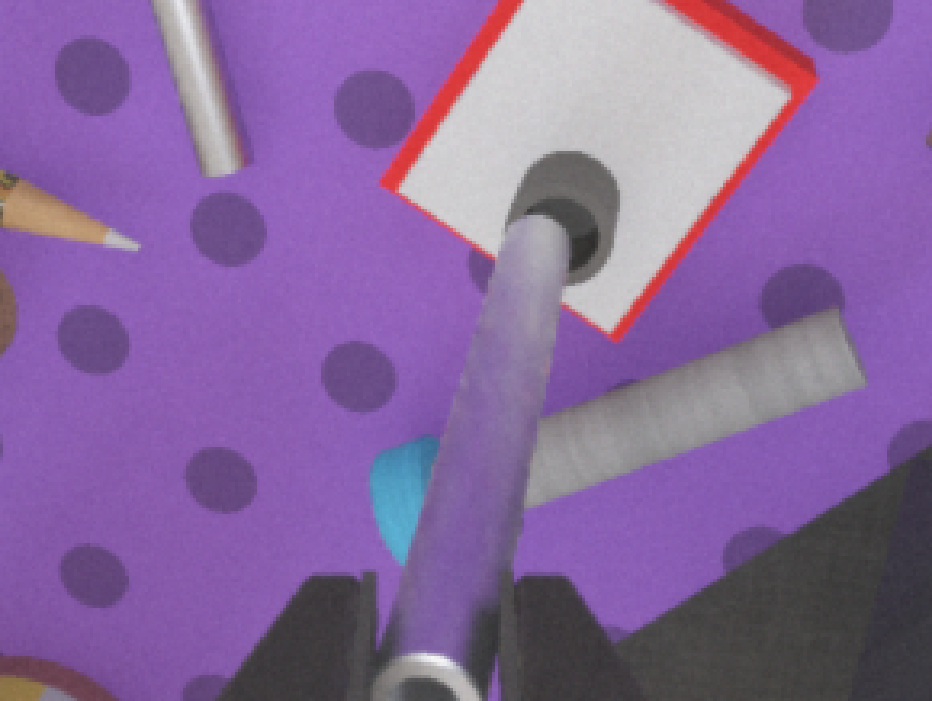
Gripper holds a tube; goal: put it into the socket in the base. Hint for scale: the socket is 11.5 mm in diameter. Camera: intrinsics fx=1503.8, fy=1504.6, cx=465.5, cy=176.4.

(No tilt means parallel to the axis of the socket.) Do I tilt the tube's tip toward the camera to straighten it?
No.
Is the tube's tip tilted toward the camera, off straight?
Yes.
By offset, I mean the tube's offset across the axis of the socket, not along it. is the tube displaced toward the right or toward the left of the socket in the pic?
toward the left
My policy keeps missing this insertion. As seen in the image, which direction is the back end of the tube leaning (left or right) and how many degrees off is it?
Right, 2 degrees
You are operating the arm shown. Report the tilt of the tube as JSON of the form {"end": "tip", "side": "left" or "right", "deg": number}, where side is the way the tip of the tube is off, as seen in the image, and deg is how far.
{"end": "tip", "side": "left", "deg": 2}
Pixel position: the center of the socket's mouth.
(558, 235)
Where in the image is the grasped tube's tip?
(536, 247)
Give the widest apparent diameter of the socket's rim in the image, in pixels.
81 px
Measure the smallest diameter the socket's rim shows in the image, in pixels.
75 px
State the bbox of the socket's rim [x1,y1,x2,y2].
[518, 197, 598, 273]
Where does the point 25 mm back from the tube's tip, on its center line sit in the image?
(517, 326)
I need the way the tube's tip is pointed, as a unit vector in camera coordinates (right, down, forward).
[0.13, -0.33, 0.93]
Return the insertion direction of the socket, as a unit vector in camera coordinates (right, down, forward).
[0.16, -0.30, 0.94]
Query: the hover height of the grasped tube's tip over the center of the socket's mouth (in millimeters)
9.0 mm
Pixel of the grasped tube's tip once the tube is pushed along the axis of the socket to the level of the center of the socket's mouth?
(543, 226)
